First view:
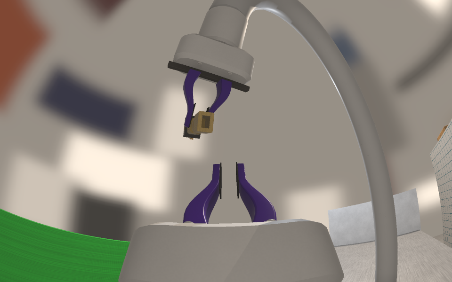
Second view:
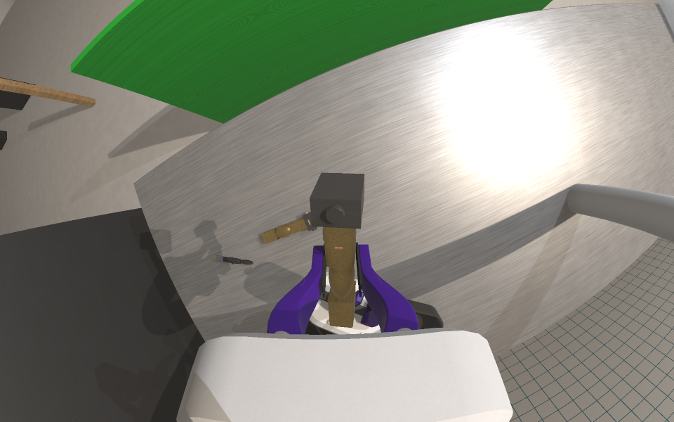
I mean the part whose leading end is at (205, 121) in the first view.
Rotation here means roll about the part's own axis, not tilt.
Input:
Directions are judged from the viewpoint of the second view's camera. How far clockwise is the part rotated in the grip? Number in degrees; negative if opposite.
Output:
8

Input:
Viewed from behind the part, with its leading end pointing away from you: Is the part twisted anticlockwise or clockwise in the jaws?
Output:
clockwise

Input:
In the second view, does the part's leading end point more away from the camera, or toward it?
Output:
away
